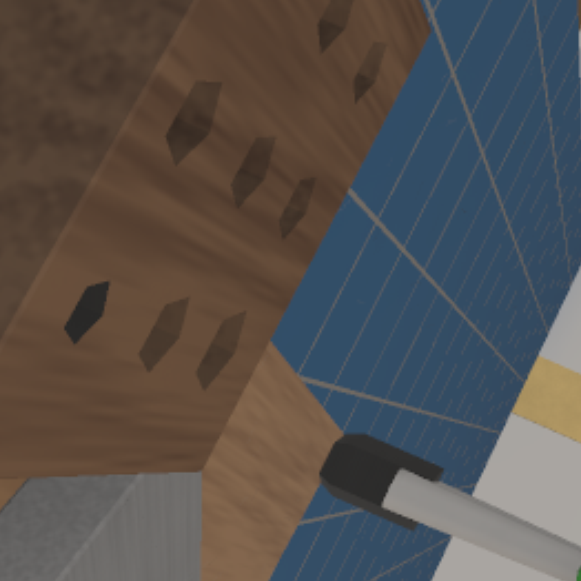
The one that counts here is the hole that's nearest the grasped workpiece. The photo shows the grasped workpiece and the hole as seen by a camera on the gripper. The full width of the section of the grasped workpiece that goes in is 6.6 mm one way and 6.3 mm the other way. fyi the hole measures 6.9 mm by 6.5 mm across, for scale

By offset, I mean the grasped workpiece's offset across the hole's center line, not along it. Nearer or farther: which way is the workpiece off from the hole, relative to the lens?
Farther

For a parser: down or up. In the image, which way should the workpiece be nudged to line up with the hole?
up

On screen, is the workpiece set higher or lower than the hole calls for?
lower
